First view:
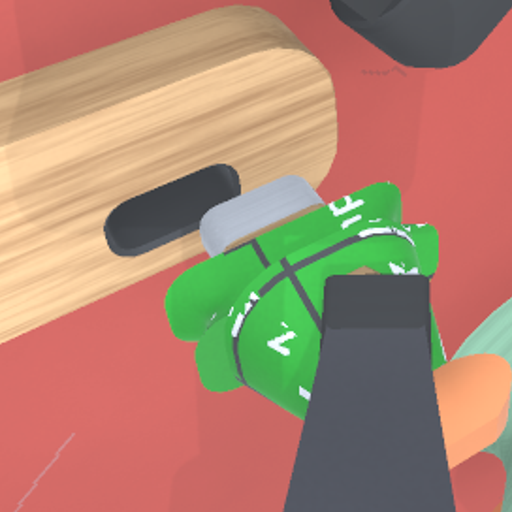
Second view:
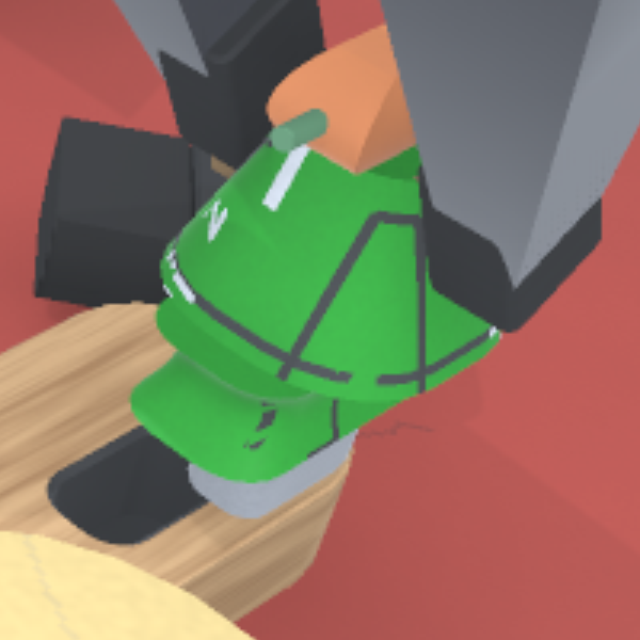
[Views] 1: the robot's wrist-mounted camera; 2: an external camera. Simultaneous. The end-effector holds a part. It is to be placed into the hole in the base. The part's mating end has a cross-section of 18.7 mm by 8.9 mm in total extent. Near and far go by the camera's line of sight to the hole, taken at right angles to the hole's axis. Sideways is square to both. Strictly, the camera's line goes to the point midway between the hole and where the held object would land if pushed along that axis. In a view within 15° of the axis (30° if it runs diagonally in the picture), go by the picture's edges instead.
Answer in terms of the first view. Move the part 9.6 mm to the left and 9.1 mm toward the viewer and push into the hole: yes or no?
Yes. It's already straight, so go ahead.
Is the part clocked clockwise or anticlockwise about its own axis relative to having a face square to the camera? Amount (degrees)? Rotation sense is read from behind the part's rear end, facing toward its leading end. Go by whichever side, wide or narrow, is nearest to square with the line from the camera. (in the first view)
Clockwise, 18°
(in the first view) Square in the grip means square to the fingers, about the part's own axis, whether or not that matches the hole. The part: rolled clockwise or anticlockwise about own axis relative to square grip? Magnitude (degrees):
0°
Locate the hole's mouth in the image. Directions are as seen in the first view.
(175, 210)
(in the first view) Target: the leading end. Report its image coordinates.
(253, 210)
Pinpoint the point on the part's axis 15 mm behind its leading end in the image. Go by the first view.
(298, 271)
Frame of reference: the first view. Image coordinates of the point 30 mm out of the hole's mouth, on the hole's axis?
(267, 350)
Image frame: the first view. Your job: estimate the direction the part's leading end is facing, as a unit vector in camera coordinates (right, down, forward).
[-0.54, -0.56, 0.63]
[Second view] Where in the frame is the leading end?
(266, 467)
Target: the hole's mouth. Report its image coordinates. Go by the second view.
(142, 481)
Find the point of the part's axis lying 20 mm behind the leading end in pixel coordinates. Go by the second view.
(321, 315)
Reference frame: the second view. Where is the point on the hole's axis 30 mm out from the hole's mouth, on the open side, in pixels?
(217, 245)
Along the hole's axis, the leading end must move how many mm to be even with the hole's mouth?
0.7 mm
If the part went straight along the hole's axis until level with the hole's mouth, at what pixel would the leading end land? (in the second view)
(264, 472)
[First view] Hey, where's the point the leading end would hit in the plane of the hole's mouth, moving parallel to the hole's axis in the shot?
(251, 207)
